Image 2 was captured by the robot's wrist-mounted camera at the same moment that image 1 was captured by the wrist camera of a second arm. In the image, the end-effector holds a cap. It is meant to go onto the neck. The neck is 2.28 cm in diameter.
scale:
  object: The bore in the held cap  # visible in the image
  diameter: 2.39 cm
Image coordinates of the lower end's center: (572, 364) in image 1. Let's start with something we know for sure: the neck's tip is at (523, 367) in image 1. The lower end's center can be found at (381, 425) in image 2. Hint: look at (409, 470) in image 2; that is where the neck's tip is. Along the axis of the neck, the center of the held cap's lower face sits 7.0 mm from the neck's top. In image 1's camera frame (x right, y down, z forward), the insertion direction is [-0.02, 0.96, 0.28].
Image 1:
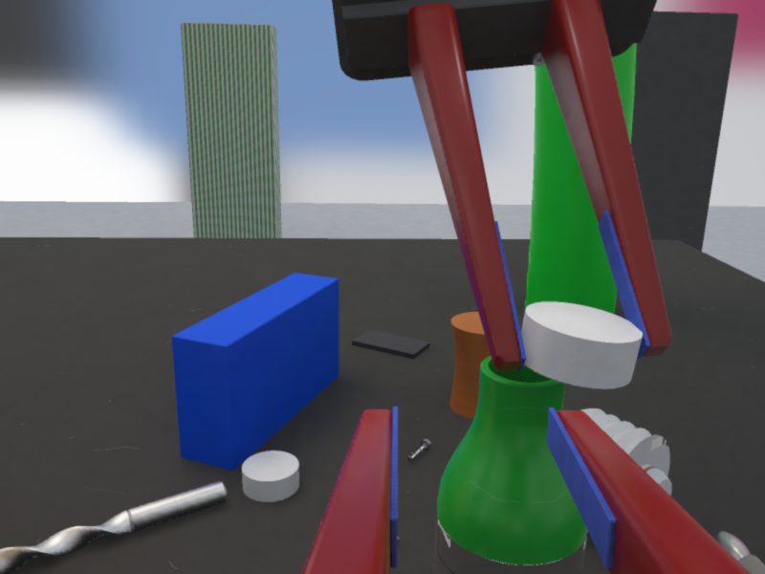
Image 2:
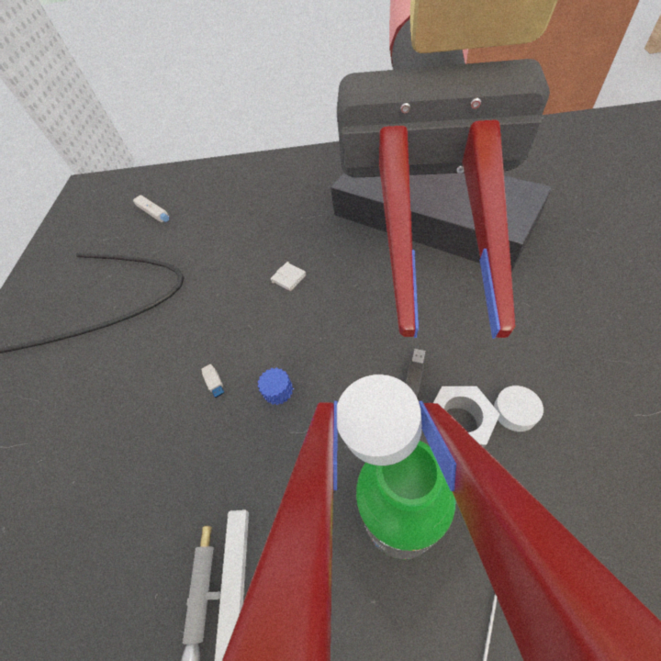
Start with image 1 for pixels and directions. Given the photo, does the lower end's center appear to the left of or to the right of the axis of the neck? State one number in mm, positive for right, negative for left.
12.4
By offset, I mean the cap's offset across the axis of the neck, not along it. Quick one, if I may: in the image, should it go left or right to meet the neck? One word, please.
left
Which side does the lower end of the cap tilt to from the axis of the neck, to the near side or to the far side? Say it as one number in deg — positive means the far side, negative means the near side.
-2.2
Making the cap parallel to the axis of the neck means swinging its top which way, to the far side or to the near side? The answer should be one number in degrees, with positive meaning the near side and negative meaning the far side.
2.2
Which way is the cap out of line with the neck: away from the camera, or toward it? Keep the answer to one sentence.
It is out of line toward the camera.
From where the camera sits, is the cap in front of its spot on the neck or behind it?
in front
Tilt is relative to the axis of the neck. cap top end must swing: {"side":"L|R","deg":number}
{"side":"L","deg":6.2}
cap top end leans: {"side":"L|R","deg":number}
{"side":"R","deg":6.2}
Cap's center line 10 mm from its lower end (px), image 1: (581, 326)
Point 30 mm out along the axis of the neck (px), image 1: (531, 259)
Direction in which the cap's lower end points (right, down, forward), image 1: [-0.13, 0.95, 0.27]
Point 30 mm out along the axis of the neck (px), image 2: (414, 444)
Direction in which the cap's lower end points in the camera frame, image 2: [0.24, 0.54, 0.81]
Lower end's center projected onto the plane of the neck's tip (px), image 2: (381, 431)
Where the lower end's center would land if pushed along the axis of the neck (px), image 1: (570, 390)
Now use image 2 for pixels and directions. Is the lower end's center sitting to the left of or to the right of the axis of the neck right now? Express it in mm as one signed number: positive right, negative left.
-10.4
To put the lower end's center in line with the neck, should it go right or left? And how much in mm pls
Right, 10.4 mm
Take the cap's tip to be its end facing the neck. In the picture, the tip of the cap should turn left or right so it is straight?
left
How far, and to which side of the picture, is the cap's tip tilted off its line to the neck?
6.5° to the right
